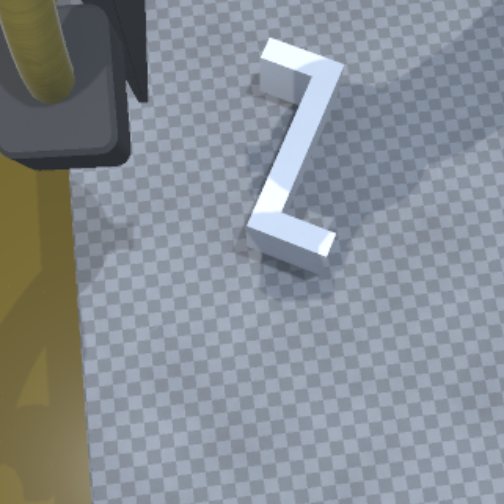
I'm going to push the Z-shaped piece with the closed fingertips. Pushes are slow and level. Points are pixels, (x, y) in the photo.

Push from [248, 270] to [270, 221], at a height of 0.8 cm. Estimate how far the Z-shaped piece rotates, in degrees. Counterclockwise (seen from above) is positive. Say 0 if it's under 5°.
0
